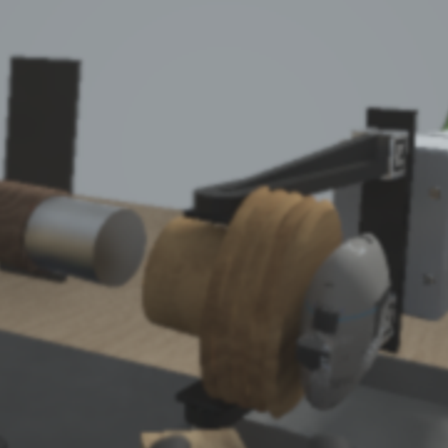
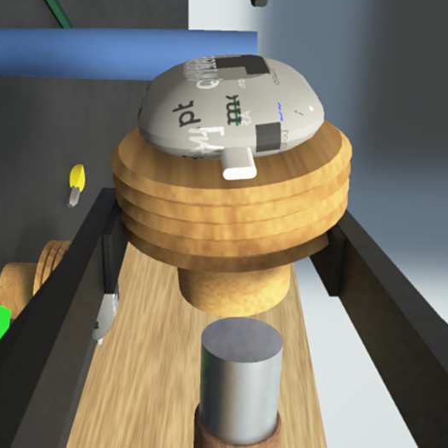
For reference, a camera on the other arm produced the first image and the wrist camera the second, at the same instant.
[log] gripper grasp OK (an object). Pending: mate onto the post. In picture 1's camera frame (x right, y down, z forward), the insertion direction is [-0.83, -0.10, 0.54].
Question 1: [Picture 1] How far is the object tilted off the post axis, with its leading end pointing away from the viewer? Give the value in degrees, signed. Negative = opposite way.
-11
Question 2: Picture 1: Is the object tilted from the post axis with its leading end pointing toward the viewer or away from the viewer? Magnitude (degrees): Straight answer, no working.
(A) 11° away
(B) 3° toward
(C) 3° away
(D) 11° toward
D
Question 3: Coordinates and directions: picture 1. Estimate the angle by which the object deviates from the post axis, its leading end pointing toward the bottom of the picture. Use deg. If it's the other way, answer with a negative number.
-1
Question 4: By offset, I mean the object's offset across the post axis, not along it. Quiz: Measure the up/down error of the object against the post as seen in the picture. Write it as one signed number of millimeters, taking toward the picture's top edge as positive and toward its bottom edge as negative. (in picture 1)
-2.9 mm
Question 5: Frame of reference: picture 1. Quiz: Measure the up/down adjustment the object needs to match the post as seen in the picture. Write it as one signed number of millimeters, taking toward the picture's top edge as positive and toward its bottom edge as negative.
+2.9 mm
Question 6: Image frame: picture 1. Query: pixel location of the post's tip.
(120, 248)
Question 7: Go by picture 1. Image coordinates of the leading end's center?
(169, 270)
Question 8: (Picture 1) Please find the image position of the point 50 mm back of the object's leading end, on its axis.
(348, 318)
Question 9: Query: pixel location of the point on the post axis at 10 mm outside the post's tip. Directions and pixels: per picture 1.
(147, 254)
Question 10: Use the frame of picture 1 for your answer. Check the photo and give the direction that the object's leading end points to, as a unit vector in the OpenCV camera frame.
[-0.91, -0.17, 0.38]
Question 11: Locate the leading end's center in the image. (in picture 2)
(233, 281)
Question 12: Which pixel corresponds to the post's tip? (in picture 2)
(241, 338)
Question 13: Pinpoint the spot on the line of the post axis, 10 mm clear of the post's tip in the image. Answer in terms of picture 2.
(243, 307)
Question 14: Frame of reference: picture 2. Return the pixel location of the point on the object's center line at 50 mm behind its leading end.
(226, 100)
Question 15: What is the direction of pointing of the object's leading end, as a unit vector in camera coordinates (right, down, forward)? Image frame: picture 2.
[0.07, 0.86, 0.50]
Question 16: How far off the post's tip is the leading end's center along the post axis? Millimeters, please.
17.8 mm
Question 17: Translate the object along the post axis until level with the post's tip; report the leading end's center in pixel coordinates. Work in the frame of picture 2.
(231, 337)
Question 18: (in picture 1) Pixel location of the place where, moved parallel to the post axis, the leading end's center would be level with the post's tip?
(119, 258)
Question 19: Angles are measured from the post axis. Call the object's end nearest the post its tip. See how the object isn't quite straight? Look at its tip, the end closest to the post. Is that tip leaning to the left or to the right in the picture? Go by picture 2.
Right
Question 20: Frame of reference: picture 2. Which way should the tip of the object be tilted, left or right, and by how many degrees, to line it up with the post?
Left, 4 degrees
